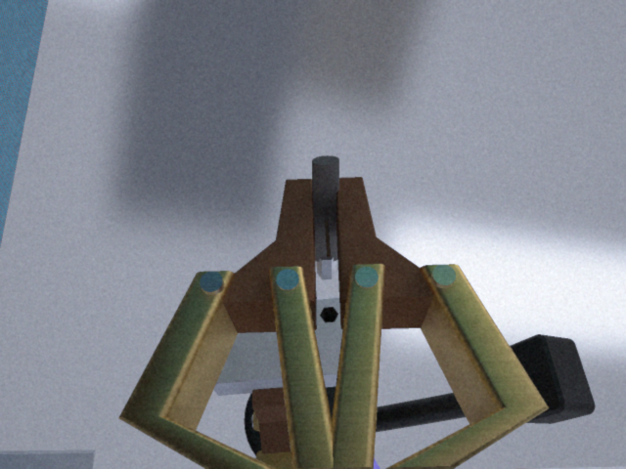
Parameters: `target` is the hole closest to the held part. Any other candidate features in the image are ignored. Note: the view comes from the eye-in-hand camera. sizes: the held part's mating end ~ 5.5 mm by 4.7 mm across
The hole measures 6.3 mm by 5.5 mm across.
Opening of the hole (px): [329, 314]
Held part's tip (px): [326, 272]
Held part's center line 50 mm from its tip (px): [325, 170]
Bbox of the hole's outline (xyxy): [320, 306, 338, 322]
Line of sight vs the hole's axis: 21 deg
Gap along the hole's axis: 26.4 mm
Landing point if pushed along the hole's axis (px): [327, 306]

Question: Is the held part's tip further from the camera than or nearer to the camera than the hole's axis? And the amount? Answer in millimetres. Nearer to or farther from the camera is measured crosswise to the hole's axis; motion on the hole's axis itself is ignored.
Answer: Further, 2.9 mm

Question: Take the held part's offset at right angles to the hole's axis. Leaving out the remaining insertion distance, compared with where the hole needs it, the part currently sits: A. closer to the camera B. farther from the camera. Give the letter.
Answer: B
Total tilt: 1 deg
